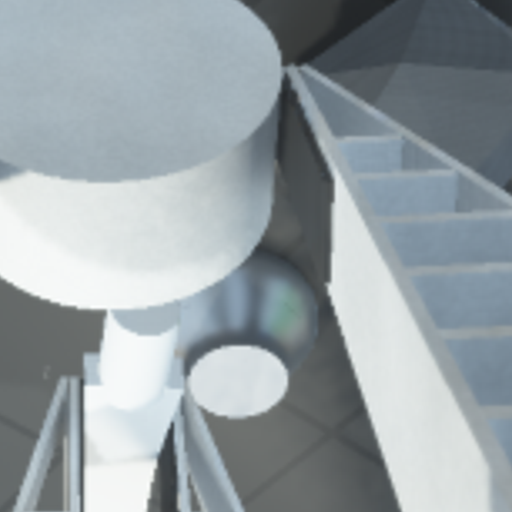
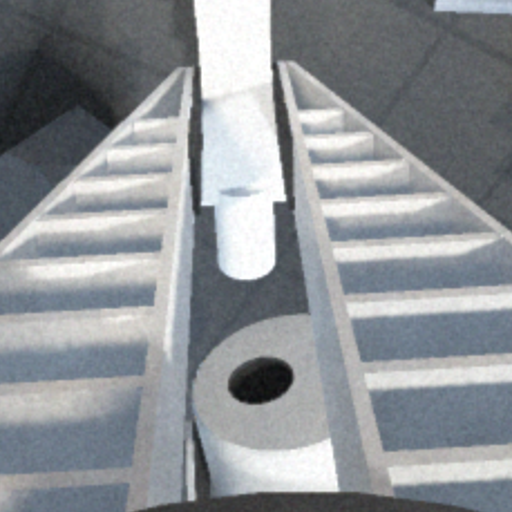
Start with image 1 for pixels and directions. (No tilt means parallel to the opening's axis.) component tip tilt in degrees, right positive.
8
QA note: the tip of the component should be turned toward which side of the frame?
Left
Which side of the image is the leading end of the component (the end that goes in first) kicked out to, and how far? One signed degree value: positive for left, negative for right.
-8°
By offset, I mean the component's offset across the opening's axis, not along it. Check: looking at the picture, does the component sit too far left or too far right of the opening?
Too far left
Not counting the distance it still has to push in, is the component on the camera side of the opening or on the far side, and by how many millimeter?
On the far side, 2.5 mm.
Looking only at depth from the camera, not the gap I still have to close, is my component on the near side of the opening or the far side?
It's on the far side.
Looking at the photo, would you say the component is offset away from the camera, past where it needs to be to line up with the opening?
Yes
